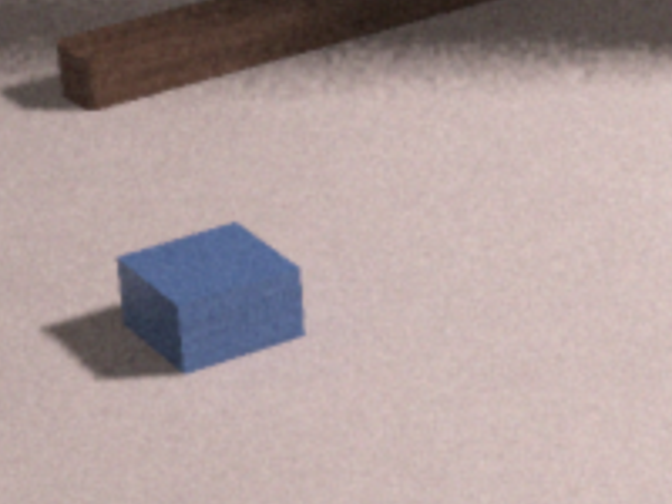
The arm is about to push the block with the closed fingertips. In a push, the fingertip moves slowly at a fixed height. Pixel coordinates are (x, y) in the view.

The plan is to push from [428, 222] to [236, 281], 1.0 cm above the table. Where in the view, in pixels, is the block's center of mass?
[210, 296]

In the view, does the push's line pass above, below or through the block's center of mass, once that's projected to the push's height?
Through it

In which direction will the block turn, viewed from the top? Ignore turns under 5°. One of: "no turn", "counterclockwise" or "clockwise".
no turn
